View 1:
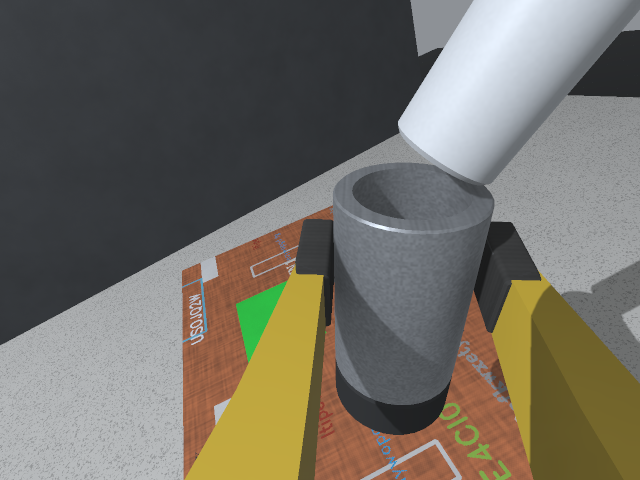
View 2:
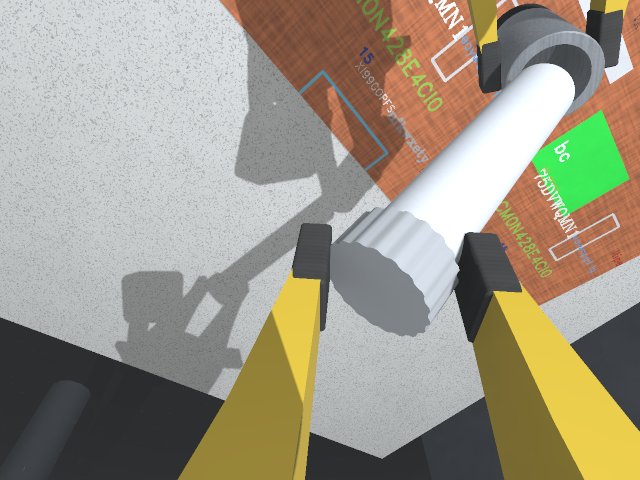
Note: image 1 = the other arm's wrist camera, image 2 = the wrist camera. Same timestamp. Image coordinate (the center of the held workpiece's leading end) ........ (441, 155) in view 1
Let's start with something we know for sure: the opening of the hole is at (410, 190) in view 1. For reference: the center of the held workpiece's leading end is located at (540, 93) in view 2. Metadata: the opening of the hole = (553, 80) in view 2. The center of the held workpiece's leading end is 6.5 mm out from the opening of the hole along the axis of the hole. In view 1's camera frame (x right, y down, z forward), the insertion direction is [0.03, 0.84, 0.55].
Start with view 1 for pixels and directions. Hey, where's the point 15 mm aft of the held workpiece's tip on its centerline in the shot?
(499, 75)
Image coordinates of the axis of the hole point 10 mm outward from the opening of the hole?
(416, 138)
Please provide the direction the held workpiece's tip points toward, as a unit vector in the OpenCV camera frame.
[-0.45, 0.72, 0.53]
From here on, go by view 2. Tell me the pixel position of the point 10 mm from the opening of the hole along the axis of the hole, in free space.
(561, 89)
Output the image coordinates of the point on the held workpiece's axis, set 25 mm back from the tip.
(512, 126)
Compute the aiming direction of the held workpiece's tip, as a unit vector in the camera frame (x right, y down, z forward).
[0.63, -0.59, 0.50]
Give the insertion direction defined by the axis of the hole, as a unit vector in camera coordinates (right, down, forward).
[0.21, -0.63, 0.75]
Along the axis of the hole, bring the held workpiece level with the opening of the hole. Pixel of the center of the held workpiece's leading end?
(536, 87)
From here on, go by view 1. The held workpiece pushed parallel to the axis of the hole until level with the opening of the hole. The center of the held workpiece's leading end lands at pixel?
(436, 188)
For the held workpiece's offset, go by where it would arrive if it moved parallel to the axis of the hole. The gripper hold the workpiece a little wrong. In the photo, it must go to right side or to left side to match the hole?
Left side
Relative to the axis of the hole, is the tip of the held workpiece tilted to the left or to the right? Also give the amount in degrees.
28 deg left
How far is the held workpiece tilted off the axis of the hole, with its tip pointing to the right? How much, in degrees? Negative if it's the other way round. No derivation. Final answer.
-28
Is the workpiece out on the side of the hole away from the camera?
Yes
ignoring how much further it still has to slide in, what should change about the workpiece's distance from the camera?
make it closer
